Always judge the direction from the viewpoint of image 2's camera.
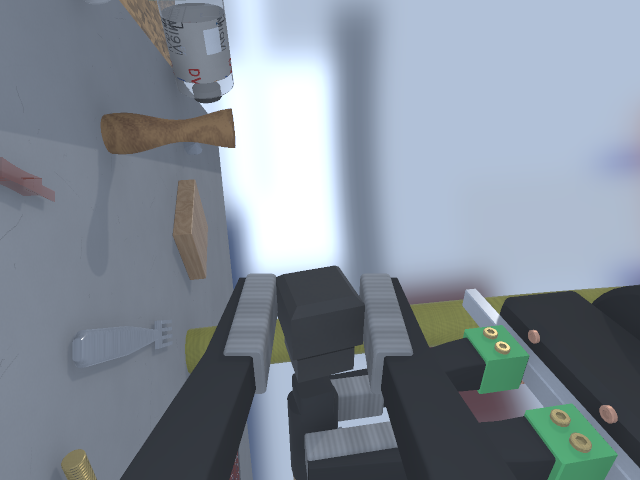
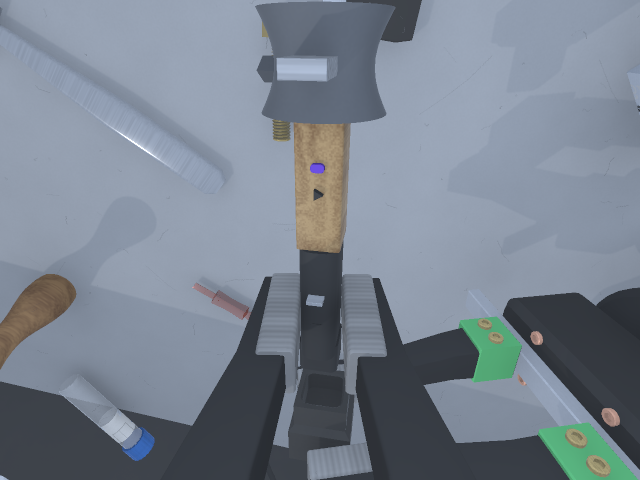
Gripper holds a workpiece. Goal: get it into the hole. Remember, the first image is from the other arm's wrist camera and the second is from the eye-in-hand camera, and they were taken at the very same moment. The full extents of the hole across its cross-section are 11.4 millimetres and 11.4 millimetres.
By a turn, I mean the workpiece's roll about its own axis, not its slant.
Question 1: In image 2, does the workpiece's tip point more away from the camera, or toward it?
away
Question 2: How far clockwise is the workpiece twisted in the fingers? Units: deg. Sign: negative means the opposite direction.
10
